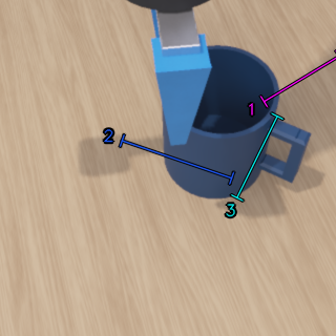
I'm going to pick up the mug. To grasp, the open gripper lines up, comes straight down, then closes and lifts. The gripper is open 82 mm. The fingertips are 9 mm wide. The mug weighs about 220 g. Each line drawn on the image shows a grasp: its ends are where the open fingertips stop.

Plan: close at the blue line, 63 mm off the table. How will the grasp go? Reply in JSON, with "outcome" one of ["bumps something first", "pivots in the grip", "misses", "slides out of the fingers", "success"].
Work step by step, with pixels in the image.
Open fingertips: [122, 140] and [231, 178]
Way in: clear.
Between the pads: nothing. They close 6 mm to the side of it.
Answer: {"outcome": "misses"}
